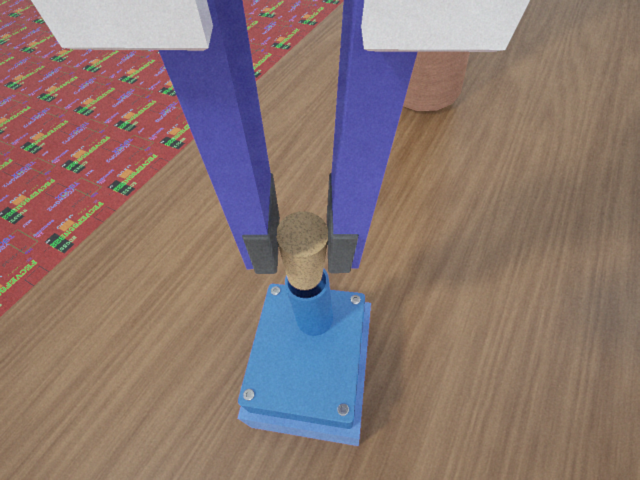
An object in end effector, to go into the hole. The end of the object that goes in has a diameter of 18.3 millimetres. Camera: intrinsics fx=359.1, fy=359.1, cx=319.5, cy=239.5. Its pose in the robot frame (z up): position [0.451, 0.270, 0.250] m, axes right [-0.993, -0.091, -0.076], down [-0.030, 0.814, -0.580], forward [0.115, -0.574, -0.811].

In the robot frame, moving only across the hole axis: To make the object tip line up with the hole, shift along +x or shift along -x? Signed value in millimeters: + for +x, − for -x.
0.1
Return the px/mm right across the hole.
2.1
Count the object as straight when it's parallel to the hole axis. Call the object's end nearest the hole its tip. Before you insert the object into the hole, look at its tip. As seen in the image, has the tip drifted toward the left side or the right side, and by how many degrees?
The left side, 3.7 degrees
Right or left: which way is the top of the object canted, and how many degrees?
Right, 3.7 degrees
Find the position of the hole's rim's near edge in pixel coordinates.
[310, 297]
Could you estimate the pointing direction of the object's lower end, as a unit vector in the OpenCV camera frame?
[-0.02, 0.48, 0.88]
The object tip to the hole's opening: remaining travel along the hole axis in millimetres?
9.0 mm
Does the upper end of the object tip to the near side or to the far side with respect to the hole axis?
near side
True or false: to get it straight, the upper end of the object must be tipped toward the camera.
False
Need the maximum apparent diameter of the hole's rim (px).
39
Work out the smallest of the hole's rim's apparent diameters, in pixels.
34
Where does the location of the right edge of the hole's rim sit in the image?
[325, 276]
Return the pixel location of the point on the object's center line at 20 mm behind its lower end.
[303, 253]
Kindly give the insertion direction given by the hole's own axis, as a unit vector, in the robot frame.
[0.00, 0.00, -1.00]
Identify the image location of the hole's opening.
[306, 280]
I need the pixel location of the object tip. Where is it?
[304, 273]
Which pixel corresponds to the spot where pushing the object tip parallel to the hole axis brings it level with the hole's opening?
[306, 282]
